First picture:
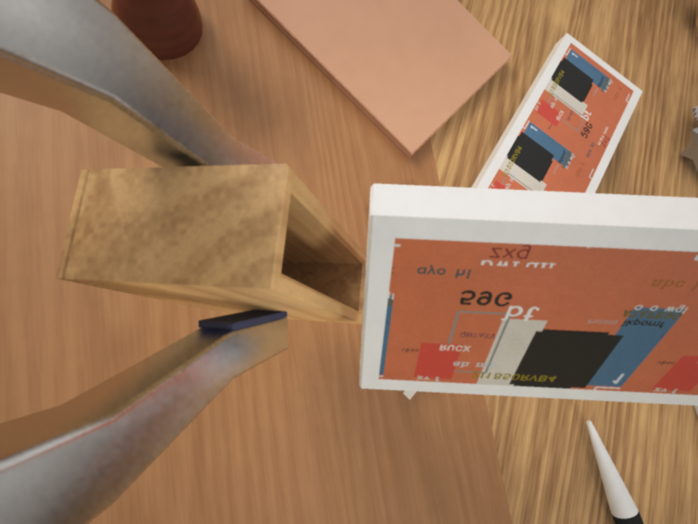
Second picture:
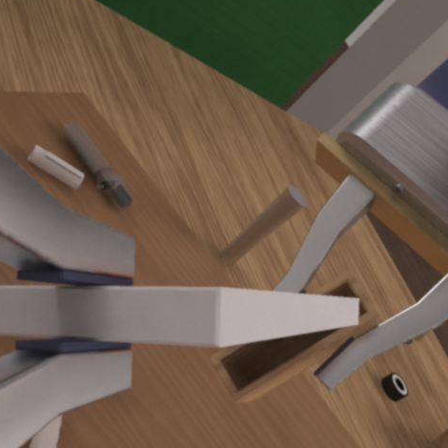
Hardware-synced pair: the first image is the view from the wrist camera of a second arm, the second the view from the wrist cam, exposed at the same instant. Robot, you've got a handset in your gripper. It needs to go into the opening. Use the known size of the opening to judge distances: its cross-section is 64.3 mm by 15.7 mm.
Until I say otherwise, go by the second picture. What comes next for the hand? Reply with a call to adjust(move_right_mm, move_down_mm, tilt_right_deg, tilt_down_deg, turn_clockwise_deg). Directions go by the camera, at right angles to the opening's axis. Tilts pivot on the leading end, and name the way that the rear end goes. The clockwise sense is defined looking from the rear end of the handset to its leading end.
adjust(0.6, 10.3, 11, -9, -35)
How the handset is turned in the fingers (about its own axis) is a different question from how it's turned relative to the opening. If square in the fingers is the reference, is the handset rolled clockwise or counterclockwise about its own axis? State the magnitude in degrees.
0°
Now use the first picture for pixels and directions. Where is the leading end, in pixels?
x=363, y=302
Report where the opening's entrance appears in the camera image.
x=336, y=267
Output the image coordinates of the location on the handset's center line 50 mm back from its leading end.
x=577, y=312
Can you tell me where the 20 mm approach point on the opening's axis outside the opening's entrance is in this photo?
x=414, y=269
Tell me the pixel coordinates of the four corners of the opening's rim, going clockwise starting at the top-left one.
x=293, y=190, x=365, y=264, x=361, y=311, x=283, y=272
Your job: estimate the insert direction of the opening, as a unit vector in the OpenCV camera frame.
[-0.97, -0.03, 0.25]
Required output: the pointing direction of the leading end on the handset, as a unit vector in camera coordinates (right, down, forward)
[-1.00, -0.05, 0.01]
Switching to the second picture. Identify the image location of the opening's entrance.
x=291, y=336
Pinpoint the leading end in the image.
x=287, y=309
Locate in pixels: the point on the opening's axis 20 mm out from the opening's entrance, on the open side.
x=286, y=331
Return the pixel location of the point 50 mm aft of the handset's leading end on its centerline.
x=244, y=310
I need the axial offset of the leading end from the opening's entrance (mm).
9.0 mm
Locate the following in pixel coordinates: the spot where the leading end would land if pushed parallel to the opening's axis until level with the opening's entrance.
x=289, y=312
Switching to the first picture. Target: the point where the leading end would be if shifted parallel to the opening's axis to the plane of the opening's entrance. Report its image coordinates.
x=327, y=300
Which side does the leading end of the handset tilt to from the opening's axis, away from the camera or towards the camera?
Towards
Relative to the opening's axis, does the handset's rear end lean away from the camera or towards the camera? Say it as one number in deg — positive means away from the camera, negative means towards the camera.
+14
